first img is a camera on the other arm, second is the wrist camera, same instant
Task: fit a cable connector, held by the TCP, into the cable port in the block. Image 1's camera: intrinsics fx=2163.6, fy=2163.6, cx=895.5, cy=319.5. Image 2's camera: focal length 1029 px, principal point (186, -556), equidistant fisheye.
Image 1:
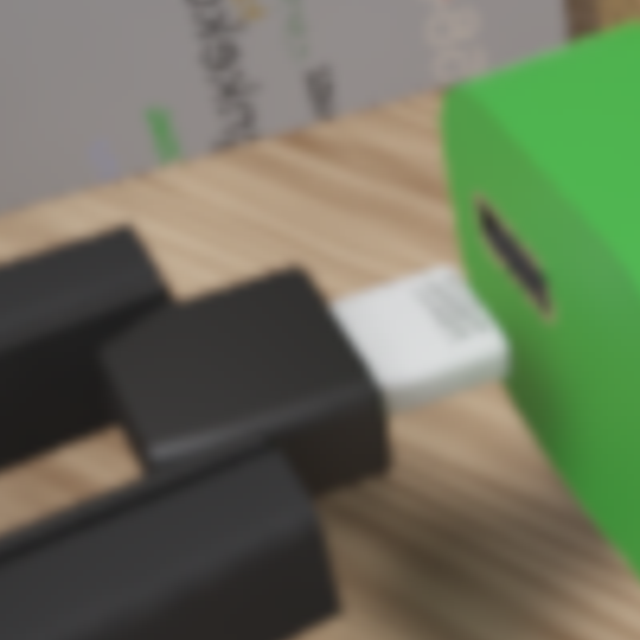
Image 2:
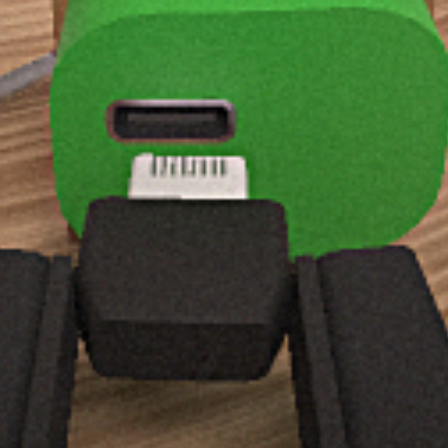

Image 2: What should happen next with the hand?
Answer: Tilt the cable connector's rear end 3 degrees farther from the camera, pivoting on its leading end. Shift the cable connector 2 mm left and 3 mm closer to the camera. Then slide it straight in.
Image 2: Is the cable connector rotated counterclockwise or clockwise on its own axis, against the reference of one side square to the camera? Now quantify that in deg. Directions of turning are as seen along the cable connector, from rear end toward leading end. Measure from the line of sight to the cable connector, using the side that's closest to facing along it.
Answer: counterclockwise, 2 degrees
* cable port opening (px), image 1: (513, 256)
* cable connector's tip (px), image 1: (479, 320)
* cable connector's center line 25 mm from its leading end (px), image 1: (172, 423)
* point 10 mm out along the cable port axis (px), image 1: (399, 301)
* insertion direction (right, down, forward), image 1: [0.83, -0.37, 0.42]
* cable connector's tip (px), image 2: (189, 170)
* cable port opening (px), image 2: (171, 121)
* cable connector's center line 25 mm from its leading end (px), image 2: (181, 328)
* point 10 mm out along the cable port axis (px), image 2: (170, 178)
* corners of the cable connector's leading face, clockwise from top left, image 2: (132, 153), (246, 155), (245, 184), (133, 183)
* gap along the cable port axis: 4 mm
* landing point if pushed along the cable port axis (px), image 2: (189, 145)
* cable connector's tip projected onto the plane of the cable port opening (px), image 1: (528, 300)
